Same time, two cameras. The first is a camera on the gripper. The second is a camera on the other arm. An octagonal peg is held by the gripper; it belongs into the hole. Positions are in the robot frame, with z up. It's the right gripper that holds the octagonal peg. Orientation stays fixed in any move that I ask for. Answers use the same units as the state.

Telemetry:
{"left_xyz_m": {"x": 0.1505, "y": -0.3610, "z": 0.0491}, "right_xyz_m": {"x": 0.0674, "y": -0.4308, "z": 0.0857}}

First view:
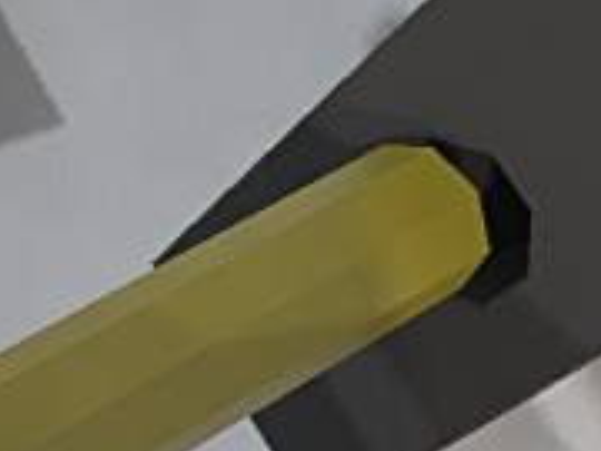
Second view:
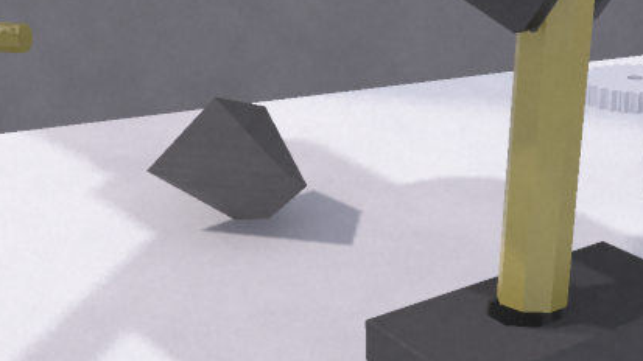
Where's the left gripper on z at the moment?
0.0491
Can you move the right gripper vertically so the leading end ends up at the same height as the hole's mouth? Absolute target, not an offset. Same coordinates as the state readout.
{"x": 0.0674, "y": -0.4308, "z": 0.0831}
